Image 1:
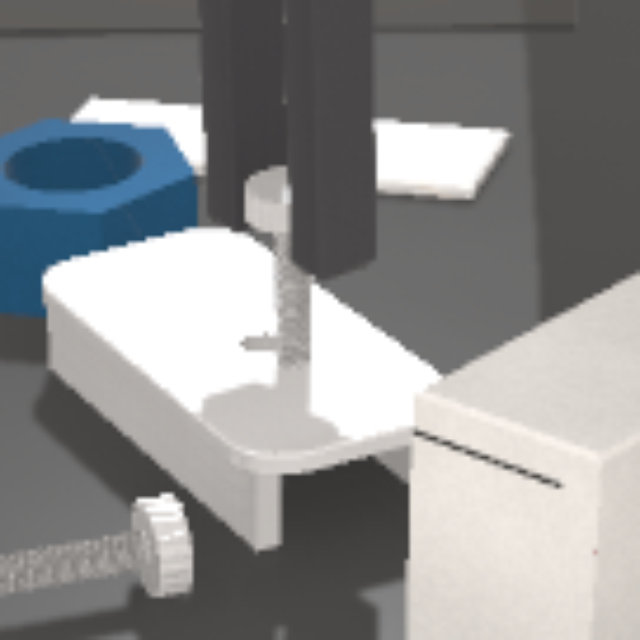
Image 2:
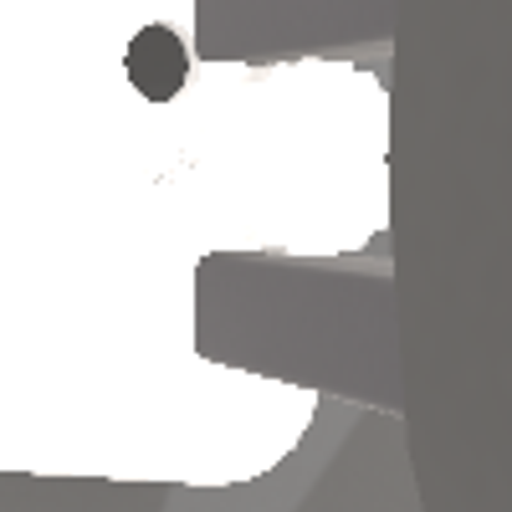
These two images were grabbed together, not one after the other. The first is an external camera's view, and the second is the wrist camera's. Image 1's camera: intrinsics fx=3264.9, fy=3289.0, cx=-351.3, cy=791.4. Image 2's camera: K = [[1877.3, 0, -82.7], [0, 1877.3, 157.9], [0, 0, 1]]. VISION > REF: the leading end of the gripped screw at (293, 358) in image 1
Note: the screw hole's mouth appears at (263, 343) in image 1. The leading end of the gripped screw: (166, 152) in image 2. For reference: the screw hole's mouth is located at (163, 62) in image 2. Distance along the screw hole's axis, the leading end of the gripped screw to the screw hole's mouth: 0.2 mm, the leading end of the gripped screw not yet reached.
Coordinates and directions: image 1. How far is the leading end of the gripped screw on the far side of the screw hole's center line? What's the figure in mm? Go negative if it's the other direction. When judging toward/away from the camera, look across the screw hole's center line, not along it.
-5.2
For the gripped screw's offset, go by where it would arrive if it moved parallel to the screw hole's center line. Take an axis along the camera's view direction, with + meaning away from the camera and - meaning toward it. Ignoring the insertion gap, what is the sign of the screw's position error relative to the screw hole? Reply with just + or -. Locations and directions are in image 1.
-
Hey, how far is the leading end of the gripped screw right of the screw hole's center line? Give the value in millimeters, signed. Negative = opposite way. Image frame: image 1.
3.8
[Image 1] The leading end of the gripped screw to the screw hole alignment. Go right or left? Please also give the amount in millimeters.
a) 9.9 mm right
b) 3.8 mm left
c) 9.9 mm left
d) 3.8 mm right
b
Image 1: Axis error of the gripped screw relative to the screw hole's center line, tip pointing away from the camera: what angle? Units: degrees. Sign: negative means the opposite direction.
1
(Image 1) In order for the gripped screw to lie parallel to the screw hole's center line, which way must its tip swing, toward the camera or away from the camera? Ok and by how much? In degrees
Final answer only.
Toward, 1 degree
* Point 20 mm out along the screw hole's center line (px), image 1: (263, 199)
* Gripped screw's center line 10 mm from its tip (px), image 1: (293, 287)
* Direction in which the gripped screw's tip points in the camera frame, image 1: [0.11, 0.82, 0.56]
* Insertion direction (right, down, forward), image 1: [0.10, 0.84, 0.54]
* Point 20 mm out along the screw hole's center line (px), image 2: (290, 46)
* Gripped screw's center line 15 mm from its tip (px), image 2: (254, 155)
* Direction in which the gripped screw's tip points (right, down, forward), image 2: [-0.24, -0.02, 0.97]
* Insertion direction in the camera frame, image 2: [-0.26, 0.00, 0.97]
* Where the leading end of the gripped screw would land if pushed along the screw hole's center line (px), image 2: (165, 152)
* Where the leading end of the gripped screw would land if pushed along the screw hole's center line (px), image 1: (293, 360)
